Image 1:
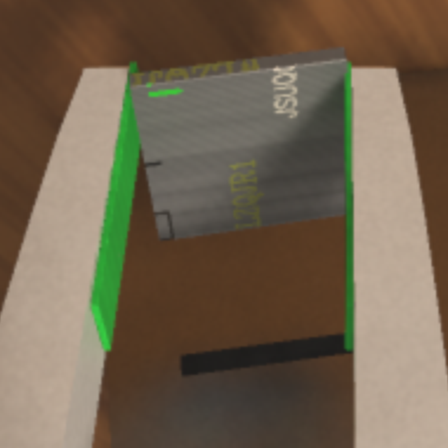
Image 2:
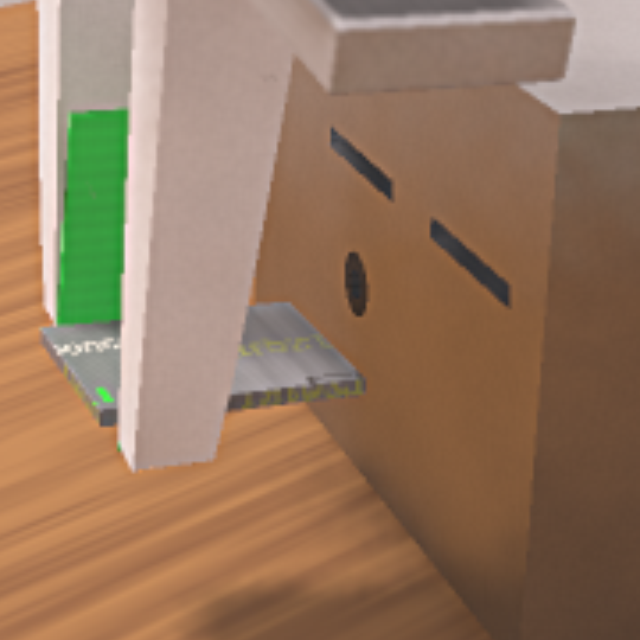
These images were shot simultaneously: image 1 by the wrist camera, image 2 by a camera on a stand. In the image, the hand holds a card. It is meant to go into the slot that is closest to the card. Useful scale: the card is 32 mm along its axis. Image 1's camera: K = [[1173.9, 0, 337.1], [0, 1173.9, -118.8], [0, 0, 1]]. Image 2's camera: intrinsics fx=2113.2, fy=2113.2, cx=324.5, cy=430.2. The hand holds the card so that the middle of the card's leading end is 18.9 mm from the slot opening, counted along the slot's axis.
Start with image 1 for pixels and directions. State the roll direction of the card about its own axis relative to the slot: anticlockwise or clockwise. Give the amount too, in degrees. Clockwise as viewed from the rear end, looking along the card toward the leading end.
1 degree clockwise

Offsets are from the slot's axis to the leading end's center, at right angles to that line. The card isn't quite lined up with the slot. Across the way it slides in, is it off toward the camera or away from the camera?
away

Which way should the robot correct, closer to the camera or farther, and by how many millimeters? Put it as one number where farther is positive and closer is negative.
-7.9 mm

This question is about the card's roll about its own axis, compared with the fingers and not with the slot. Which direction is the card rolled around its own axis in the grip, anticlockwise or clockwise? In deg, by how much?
9 degrees anticlockwise

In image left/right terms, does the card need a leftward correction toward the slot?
No

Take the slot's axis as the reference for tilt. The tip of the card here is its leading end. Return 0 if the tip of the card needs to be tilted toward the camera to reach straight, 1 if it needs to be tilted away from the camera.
0
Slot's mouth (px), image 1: [273, 353]
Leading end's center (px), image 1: [253, 221]
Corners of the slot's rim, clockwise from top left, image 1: [179, 355], [362, 330], [366, 351], [181, 376]
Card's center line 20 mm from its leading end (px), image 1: [244, 130]
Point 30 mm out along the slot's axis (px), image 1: [278, 226]
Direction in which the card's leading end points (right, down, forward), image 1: [0.00, 0.73, 0.68]
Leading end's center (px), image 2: [326, 346]
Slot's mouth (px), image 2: [468, 260]
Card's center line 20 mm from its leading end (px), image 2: [168, 364]
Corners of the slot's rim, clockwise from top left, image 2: [431, 215], [511, 286], [509, 309], [430, 237]
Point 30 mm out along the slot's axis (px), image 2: [233, 285]
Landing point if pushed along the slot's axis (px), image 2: [471, 329]
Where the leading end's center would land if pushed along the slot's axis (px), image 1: [252, 299]

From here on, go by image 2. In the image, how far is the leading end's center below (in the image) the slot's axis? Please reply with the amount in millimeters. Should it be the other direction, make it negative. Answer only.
8.3

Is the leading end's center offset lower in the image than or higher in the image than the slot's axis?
Lower
